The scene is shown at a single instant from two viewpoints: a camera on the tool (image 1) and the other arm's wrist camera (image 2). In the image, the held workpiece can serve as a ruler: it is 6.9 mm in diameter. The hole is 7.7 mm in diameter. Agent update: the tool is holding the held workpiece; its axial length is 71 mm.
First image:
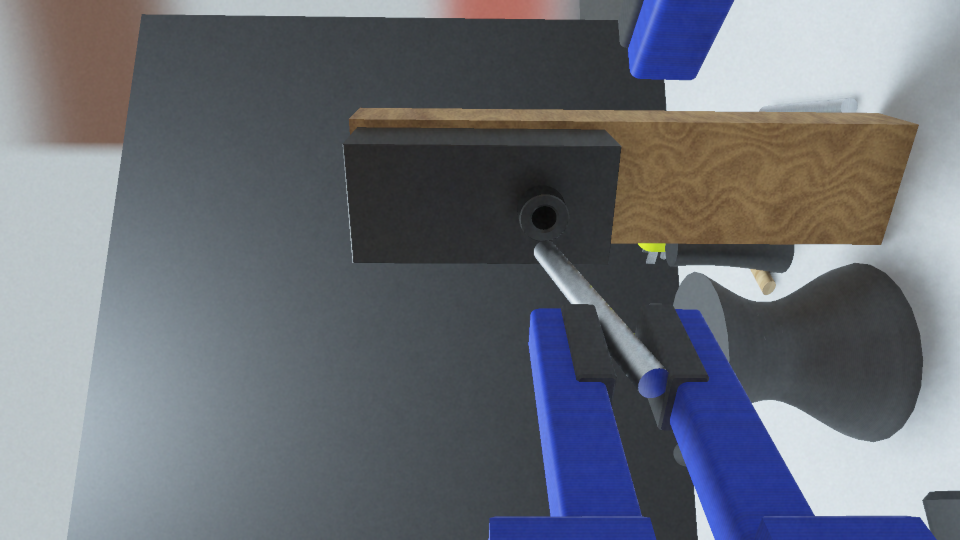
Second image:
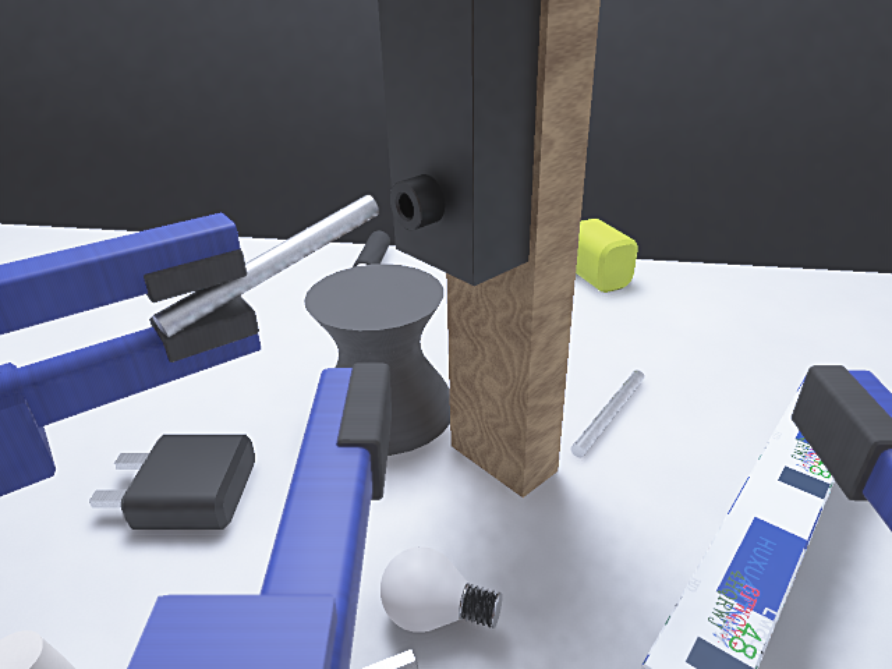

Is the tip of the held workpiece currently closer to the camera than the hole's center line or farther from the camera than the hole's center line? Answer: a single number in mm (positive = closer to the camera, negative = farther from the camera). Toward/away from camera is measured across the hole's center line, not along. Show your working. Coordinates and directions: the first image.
The first image: leading end at [544, 250], hole at [544, 218]
The second image: leading end at [371, 205], hole at [404, 206]
Let g be the gap along the axis, d the offset away from the first image's camera, and s the offset to the right in the first image
s ≈ -2.7 mm
In the first image it looks 9.2 mm out along the axis: 0.35 g + 0.94 d + 0.02 s = 9.2
In the second image it looks 9.6 mm out along the axis: 0.82 g + 0.57 d + 0.06 s = 9.6
Solving: g = 6.8 mm, d = 7.3 mm
=> -7.3
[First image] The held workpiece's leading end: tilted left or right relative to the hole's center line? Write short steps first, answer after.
Leading end at [544, 250]
50 mm back along its center line: [611, 331]
If it were straight, that would be at [569, 336]
The difference has a component of 41.9 px right
At about 4.47 px/mm, that's 41.9 / 4.47 = 9.4 mm
Its rear end leans asin(9.4 / 50) = 11° that way, so its leading end points left
=> left
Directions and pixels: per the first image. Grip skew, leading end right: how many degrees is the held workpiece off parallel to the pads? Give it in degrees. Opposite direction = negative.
-11
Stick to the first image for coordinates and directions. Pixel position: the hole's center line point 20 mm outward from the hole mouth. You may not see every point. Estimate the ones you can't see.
[552, 243]
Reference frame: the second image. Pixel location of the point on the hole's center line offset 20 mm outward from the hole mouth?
[350, 224]
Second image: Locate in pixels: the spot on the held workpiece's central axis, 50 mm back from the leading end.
[231, 286]
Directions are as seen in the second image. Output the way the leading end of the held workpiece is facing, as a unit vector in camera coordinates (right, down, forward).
[0.71, -0.53, 0.47]
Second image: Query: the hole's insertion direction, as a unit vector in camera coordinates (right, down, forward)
[0.74, -0.37, 0.57]
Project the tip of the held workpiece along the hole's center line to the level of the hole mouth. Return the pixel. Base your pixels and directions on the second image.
[389, 199]
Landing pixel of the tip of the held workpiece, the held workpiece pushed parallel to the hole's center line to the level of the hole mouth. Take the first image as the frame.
[542, 242]
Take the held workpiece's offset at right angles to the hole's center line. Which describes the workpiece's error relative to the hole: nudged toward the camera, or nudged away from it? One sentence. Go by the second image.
It's nudged away from the camera.
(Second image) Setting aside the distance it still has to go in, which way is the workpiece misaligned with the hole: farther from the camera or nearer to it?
Farther
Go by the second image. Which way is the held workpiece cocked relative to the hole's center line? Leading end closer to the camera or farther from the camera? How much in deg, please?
closer, 4 degrees
